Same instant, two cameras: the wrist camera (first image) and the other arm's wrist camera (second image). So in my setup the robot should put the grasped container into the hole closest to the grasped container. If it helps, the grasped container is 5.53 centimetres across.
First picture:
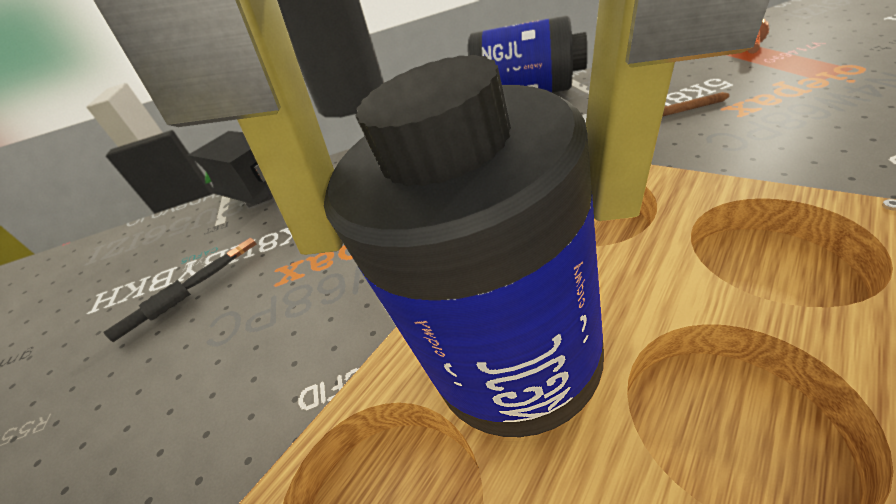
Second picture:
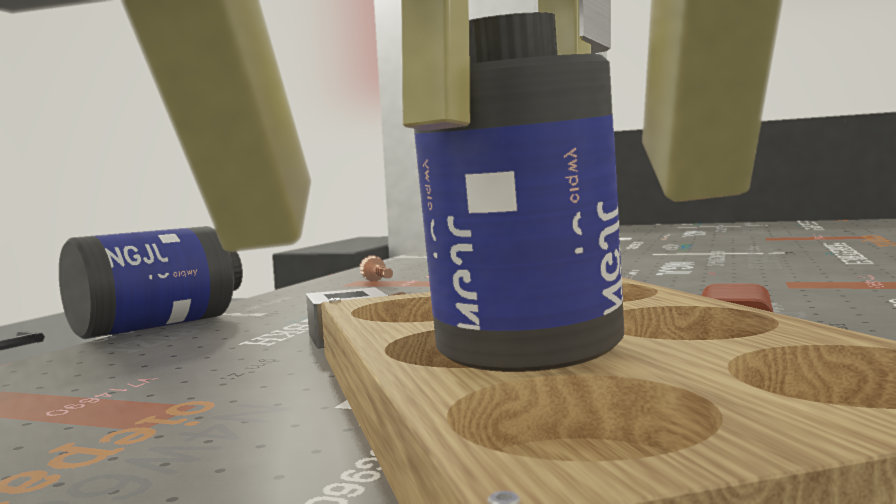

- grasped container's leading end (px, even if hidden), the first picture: [515, 354]
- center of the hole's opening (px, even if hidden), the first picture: [509, 315]
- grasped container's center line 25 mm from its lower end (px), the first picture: [499, 308]
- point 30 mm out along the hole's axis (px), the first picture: [500, 257]
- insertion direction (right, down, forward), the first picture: [0.20, 0.73, 0.65]
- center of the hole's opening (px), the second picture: [478, 344]
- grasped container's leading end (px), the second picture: [529, 341]
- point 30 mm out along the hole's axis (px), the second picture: [473, 248]
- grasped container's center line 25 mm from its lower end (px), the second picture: [522, 259]
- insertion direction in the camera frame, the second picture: [0.05, 0.99, 0.10]
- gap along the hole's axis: 2.6 mm
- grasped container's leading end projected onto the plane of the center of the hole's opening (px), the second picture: [529, 350]
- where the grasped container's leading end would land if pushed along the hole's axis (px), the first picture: [516, 359]
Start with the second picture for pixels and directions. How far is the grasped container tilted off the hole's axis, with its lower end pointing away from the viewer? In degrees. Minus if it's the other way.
5.0
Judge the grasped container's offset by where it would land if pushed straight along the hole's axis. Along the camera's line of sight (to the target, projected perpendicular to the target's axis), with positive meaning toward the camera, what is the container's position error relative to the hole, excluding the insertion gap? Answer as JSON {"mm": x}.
{"mm": 10.7}
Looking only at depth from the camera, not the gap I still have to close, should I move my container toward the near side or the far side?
Toward the far side.
